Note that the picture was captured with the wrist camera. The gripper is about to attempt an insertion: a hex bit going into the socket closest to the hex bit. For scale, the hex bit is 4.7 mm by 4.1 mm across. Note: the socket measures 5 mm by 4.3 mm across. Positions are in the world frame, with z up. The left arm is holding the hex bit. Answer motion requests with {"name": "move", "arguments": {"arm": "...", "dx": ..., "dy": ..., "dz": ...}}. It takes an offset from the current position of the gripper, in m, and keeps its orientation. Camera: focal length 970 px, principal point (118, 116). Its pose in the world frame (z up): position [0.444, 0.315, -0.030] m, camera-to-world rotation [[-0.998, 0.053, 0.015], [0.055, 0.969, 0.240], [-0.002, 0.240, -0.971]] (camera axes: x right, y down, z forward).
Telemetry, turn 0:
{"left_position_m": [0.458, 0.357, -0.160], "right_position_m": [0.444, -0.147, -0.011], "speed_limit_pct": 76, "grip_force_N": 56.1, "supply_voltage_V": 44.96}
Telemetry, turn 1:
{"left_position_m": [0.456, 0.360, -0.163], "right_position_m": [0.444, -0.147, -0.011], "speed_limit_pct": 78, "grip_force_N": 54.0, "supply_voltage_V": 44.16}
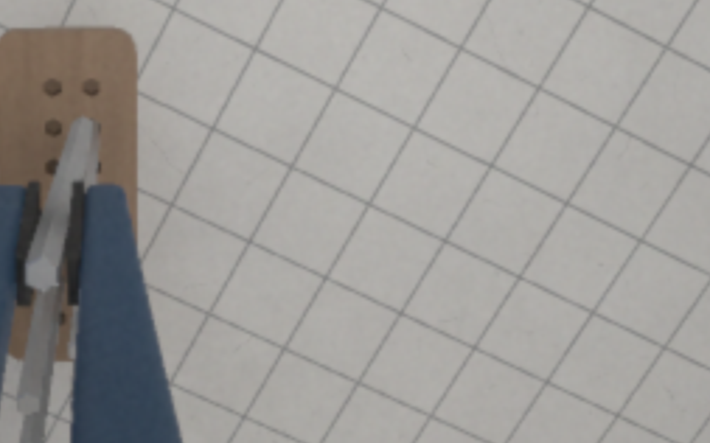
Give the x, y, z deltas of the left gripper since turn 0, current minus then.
[-0.002, 0.003, -0.003]

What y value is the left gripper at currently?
0.360

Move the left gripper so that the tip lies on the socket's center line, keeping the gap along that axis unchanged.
{"name": "move", "arguments": {"arm": "left", "dx": -0.001, "dy": 0.001, "dz": 0.000}}

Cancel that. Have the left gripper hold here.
{"name": "move", "arguments": {"arm": "left", "dx": 0.000, "dy": 0.000, "dz": 0.000}}
